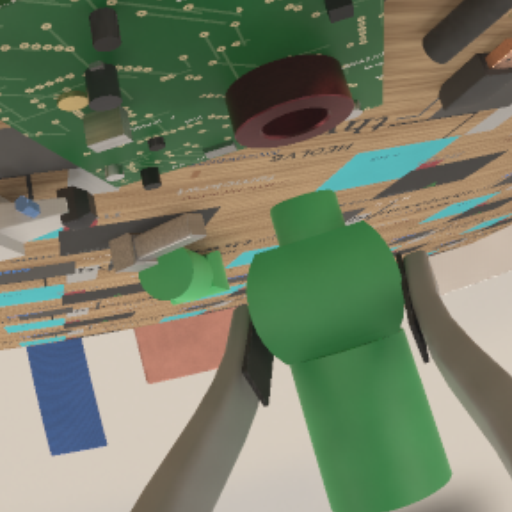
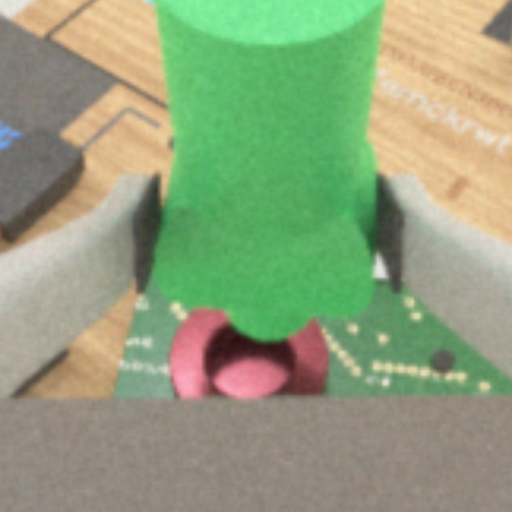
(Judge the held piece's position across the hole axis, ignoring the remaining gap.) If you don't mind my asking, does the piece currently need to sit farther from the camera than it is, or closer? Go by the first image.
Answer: closer
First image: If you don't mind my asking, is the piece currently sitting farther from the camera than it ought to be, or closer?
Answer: farther
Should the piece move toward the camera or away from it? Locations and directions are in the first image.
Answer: toward
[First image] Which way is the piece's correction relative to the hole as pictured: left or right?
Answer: Right
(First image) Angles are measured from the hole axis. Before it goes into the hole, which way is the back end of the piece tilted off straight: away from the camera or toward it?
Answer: The back end is tilted 2° away from the camera.
